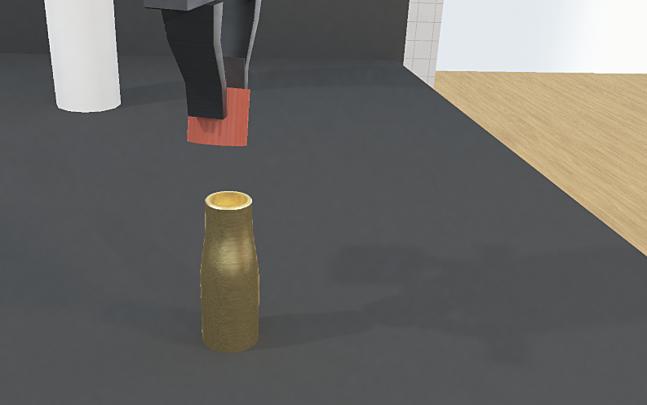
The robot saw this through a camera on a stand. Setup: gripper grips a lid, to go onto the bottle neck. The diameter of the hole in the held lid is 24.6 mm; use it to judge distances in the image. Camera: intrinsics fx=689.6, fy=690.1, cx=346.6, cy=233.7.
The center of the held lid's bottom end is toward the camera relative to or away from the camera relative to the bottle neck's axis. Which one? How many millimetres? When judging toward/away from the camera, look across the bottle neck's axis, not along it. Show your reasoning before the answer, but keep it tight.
Leading end at (217, 142), bottle neck at (228, 199)
Gap along the axis ≈ 29.7 mm
Pushed straight on, it lands at (218, 198)
Its miss has a component of 1.6 px away from the camera
Scale that way ≈ 0.76 px/mm
Offset = 1.6 / 0.76 = 2.1 mm
So: Away, 2.1 mm
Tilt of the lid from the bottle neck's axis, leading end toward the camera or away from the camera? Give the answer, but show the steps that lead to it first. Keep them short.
Leading end at (217, 142)
10 mm back along its center line: (218, 122)
If it were straight, that would be at (216, 123)
The difference has a component of 1.5 px away from the camera
At about 0.6 px/mm, that's 1.5 / 0.6 = 2.5 mm
Its top leans asin(2.5 / 10) = 14° that way, so its leading end points toward the camera
So: Toward
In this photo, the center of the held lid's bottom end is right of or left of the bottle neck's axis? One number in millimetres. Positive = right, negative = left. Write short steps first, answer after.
Leading end at (217, 142), bottle neck at (228, 199)
Gap along the axis ≈ 29.7 mm
Pushed straight on, it lands at (218, 198)
Its miss has a component of 10.3 px left
Scale that way ≈ 1.98 px/mm
Offset = 10.3 / 1.98 = 5.2 mm
So: -5.2
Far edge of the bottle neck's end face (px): (228, 191)
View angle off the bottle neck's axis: 67 degrees
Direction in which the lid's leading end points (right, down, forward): [-0.09, 0.98, 0.19]
